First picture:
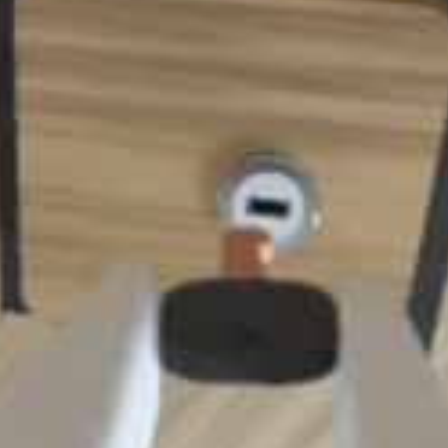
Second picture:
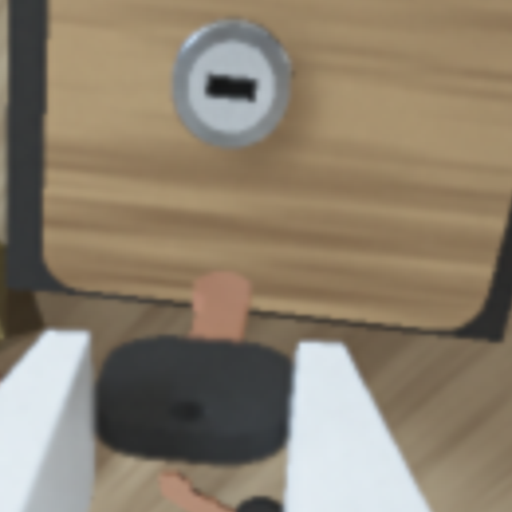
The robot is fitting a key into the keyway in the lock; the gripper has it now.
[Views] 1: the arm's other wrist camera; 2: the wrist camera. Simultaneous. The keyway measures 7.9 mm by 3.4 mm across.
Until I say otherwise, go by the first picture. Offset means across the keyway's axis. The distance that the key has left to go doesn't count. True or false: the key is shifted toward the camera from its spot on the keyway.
True
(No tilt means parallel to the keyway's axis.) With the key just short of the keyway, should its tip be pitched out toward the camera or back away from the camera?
Out toward the camera
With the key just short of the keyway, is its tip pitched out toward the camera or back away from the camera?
Back away from the camera
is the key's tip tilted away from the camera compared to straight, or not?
yes
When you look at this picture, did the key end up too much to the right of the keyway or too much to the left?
left
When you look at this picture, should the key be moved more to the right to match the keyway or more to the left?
right
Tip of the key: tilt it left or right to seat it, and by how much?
Right by 3°
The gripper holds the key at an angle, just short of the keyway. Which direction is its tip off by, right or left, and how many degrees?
Left, 3 degrees
